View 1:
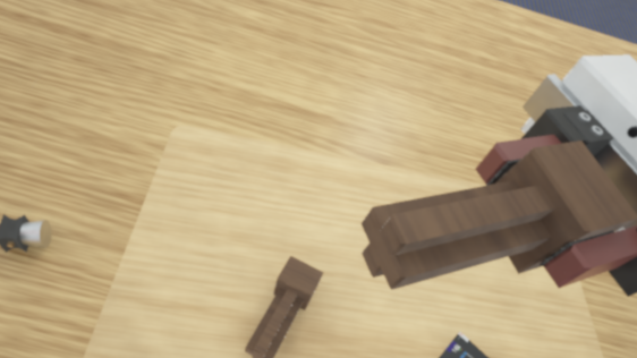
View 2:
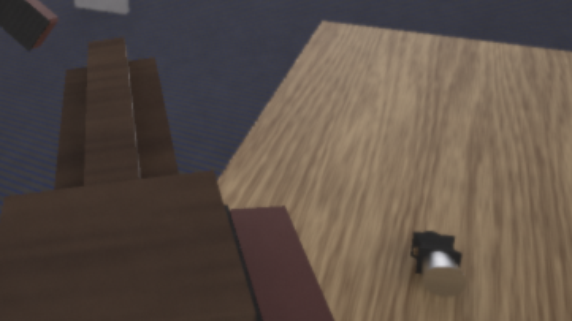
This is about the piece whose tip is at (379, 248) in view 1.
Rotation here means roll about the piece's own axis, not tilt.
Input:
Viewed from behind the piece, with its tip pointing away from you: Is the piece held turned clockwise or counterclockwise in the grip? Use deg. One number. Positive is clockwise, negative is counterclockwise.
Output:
-4
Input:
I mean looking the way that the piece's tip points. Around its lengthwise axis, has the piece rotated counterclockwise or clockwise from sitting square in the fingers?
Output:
Counterclockwise
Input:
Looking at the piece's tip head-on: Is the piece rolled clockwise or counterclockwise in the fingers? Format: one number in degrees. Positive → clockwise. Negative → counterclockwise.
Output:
4
